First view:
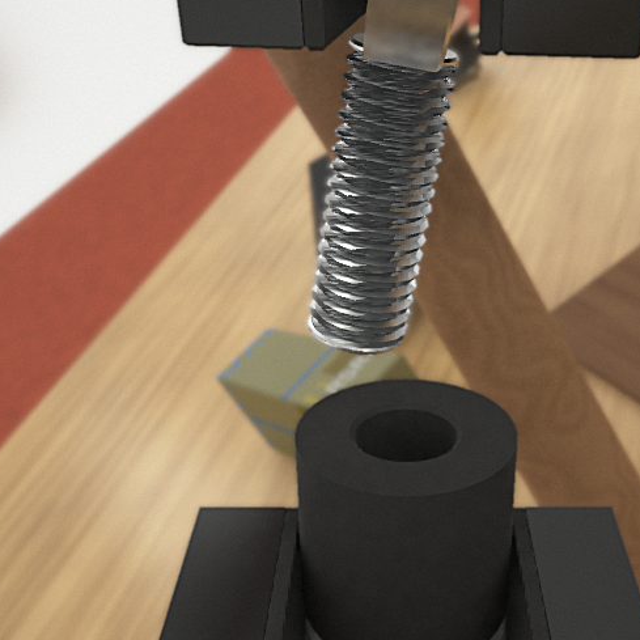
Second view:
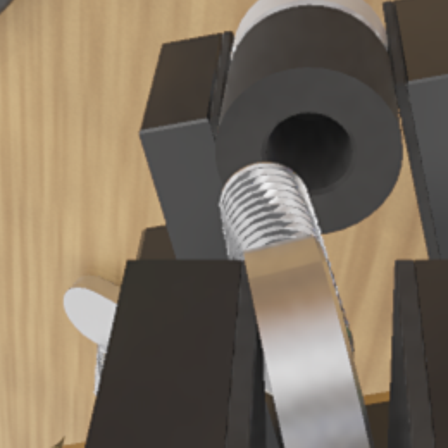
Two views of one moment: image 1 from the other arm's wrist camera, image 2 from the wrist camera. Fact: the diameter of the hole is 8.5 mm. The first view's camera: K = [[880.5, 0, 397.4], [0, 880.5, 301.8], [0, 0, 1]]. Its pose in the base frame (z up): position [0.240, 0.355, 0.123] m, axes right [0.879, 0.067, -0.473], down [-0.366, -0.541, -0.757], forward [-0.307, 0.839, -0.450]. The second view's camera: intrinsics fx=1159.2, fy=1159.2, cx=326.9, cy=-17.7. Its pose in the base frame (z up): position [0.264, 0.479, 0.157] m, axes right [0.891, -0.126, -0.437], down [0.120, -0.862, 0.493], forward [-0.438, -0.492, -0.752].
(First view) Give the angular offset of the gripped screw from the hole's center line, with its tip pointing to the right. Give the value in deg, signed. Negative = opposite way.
-10

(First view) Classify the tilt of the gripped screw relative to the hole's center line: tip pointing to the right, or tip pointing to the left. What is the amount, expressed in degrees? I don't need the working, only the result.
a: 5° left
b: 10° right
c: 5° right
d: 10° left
d

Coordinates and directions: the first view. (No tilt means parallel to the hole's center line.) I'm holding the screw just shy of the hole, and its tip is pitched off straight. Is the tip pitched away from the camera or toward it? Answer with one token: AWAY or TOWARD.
AWAY

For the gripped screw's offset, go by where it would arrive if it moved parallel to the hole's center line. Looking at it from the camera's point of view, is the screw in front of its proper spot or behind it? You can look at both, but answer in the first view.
behind

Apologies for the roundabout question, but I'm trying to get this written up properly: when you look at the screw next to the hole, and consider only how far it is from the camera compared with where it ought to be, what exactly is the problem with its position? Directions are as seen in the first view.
It's too far from the camera

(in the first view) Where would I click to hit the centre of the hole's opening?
(406, 430)

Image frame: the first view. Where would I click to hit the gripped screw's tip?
(356, 331)

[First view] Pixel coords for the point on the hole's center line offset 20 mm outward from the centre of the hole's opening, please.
(407, 194)

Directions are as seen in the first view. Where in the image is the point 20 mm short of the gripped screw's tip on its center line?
(399, 79)

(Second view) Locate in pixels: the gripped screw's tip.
(262, 199)

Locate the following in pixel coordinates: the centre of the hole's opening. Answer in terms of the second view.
(309, 153)

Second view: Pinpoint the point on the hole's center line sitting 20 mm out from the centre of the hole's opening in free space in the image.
(306, 272)

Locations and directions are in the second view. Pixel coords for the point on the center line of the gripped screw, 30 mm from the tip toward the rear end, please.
(321, 432)

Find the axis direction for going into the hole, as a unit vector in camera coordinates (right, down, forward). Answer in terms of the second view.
[0.00, -0.34, 0.94]

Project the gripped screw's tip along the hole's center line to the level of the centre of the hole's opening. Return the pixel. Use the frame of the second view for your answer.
(267, 153)

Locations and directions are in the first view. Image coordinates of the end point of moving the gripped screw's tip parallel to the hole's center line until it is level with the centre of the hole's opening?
(357, 425)
